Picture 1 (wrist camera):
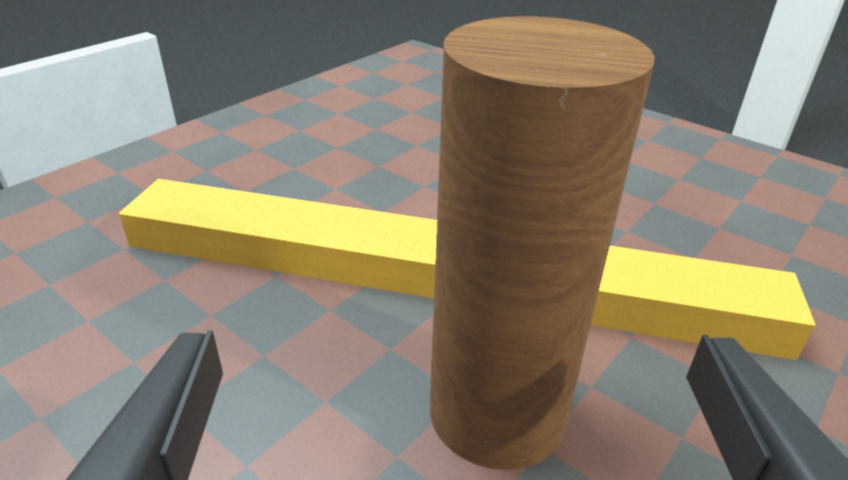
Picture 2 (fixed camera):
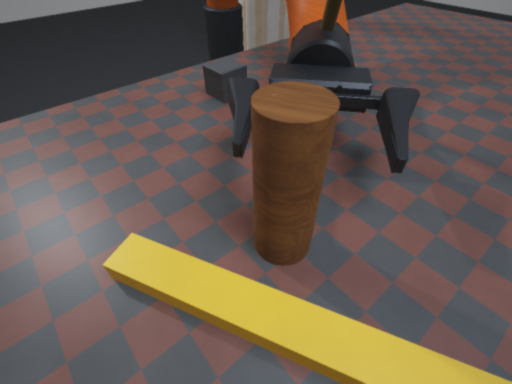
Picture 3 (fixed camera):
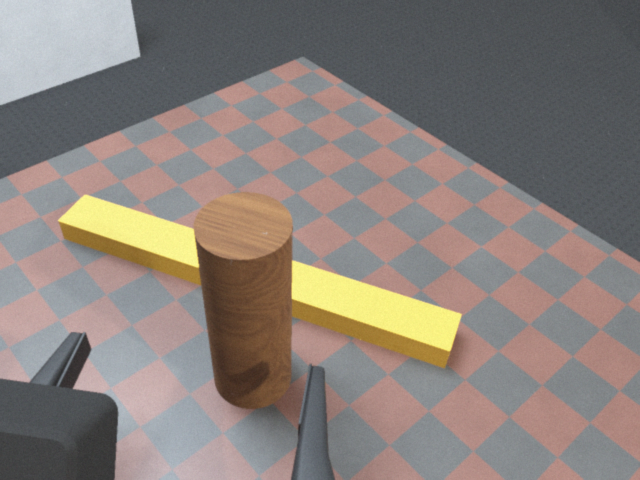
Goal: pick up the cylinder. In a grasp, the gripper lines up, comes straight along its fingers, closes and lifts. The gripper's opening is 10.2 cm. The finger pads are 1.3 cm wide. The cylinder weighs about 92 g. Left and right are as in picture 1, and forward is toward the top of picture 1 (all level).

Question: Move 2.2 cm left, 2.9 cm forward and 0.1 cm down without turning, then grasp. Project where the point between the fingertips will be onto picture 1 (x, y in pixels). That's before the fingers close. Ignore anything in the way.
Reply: (365, 269)

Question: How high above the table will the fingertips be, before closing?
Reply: 5.6 cm

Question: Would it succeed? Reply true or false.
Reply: false
